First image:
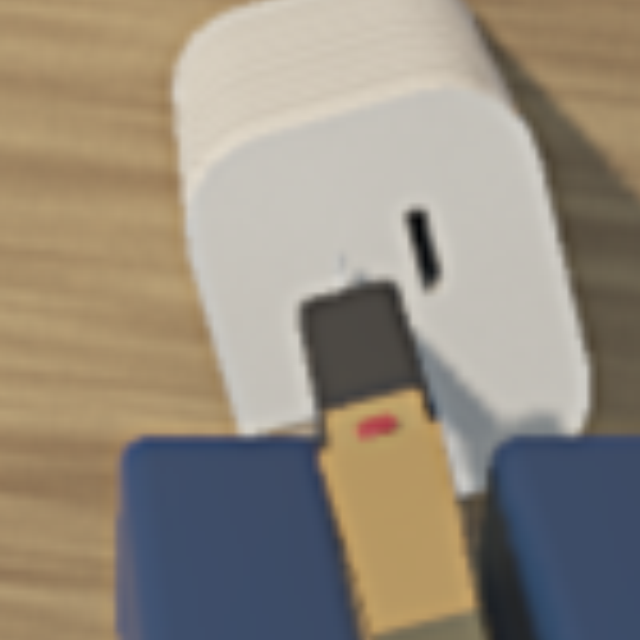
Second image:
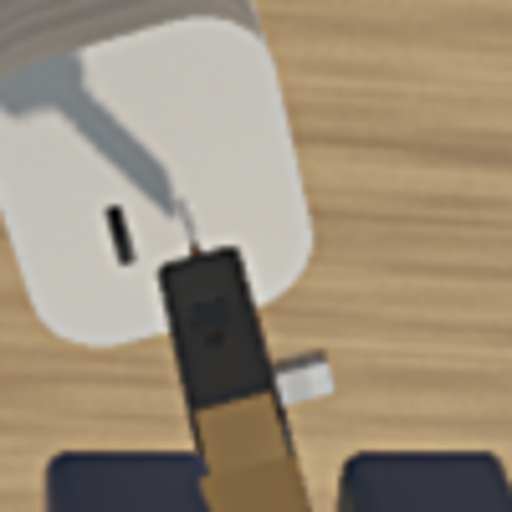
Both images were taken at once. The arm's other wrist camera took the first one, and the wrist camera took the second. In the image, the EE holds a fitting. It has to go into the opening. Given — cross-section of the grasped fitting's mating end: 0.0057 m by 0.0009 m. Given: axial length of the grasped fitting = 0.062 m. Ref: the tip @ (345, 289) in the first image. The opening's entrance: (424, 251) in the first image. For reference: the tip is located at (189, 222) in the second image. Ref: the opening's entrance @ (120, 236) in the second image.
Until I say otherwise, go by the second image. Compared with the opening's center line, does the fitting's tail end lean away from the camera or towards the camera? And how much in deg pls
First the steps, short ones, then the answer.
Tip at (189, 222)
30 mm back along its center line: (242, 438)
If it were straight, that would be at (245, 449)
The difference has a component of 11.0 px towards the camera
At about 10.14 px/mm, that's 11.0 / 10.14 = 1.1 mm
Its tail end leans asin(1.1 / 30) = 2° that way, so its tip points away from the camera
Answer: 2° towards

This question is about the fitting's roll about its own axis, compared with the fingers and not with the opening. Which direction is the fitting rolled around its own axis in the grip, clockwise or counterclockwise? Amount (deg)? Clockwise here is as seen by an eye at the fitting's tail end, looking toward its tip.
17° counterclockwise

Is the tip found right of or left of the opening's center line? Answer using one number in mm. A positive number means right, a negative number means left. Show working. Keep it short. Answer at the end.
Tip at (189, 222), opening at (120, 236)
Gap along the axis ≈ 1.7 mm
Pushed straight in, it lands at (186, 211)
Its miss has a component of 69.7 px right
Scale that way ≈ 11.87 px/mm
Offset = 69.7 / 11.87 = 5.9 mm
Answer: 5.9

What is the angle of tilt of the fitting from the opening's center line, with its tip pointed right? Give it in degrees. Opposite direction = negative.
0
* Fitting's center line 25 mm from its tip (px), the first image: (380, 433)
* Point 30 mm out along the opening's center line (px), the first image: (476, 405)
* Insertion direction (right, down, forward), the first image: [0.05, -0.41, 0.91]
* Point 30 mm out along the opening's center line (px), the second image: (167, 460)
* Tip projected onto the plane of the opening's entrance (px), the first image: (344, 281)
